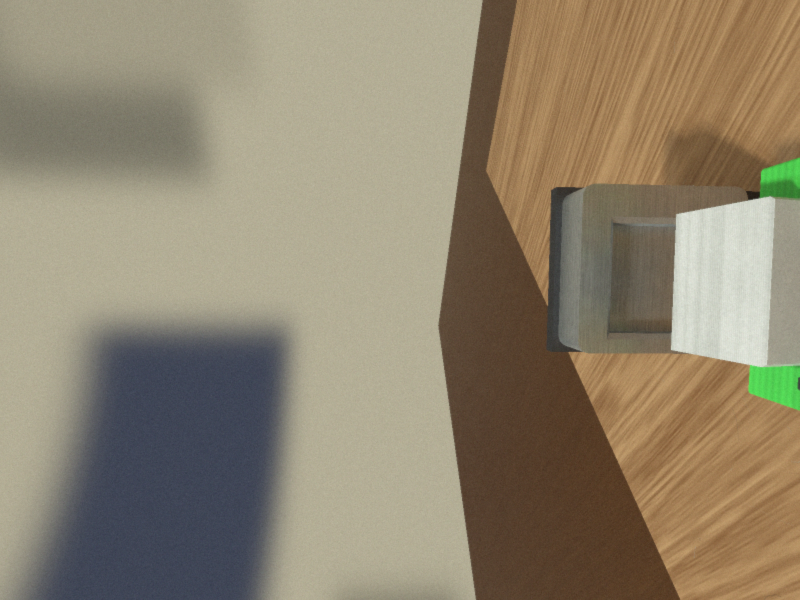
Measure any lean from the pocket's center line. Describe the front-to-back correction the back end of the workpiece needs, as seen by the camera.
Leaning toward the camera

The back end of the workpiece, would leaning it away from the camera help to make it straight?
No

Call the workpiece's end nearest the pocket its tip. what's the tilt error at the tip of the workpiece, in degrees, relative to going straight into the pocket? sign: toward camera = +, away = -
+10°

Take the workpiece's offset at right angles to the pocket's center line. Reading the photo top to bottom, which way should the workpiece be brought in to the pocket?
Toward the top

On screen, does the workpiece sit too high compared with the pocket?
No

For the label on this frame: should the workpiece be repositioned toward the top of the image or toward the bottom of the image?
Top
